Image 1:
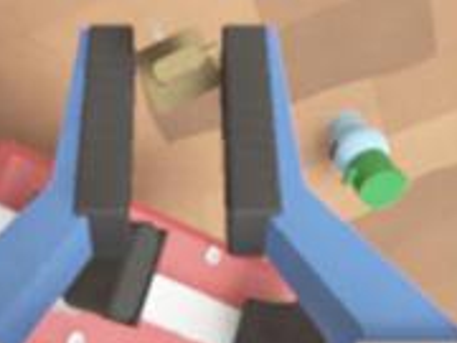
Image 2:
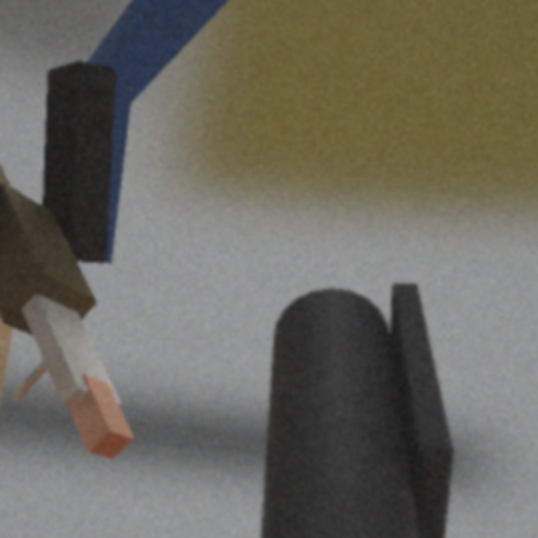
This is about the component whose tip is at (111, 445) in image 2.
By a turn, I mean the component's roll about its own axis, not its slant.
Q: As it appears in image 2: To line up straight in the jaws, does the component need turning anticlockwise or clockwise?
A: Anticlockwise
